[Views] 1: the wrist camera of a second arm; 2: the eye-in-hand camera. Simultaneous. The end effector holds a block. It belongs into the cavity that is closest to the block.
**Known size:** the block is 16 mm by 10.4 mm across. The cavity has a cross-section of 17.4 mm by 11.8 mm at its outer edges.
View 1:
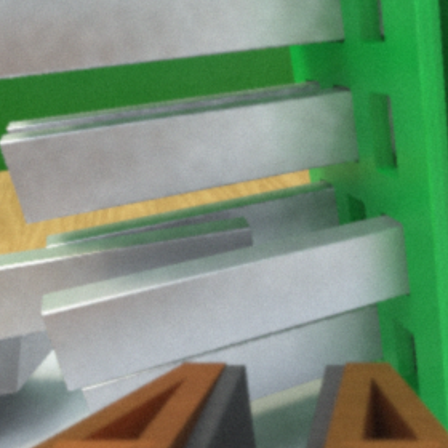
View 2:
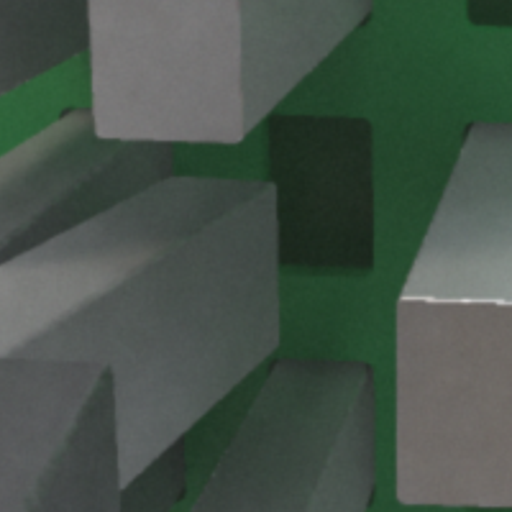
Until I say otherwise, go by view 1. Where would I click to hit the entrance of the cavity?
(359, 230)

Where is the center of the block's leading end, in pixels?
(252, 252)

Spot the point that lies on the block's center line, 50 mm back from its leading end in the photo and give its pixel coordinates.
(23, 292)

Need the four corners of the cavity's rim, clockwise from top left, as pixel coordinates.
(346, 192), (364, 202), (372, 269), (355, 256)

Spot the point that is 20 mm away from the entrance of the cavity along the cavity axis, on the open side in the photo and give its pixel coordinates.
(283, 248)

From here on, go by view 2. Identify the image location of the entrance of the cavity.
(318, 197)

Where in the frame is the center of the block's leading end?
(224, 262)

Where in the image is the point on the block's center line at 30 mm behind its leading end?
(114, 340)

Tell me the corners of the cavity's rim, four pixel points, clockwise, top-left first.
(260, 113), (372, 118), (373, 278), (264, 274)

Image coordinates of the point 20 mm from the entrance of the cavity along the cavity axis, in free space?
(287, 240)

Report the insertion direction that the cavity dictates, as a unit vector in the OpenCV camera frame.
[-0.01, -0.34, 0.94]

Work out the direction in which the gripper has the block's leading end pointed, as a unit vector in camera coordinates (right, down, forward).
[0.10, -0.30, 0.95]

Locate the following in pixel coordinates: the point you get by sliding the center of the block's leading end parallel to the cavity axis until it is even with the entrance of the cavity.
(271, 203)

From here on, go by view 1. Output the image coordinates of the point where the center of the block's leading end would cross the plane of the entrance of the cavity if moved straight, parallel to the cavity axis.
(352, 229)

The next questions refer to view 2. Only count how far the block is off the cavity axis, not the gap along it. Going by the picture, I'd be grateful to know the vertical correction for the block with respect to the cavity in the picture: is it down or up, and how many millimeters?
Up, 0.7 mm

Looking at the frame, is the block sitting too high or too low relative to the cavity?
Too low

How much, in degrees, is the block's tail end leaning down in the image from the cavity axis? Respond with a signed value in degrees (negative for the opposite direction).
-2

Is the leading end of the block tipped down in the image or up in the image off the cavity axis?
down

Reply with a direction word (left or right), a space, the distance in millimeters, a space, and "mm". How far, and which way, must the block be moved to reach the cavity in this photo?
right 5.0 mm

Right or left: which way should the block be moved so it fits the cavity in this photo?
right

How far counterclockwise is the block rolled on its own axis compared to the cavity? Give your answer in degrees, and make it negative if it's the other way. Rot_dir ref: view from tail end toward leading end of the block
0

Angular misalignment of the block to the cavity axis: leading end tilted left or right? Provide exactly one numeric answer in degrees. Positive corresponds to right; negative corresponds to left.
6

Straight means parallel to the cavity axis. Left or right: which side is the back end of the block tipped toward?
Left
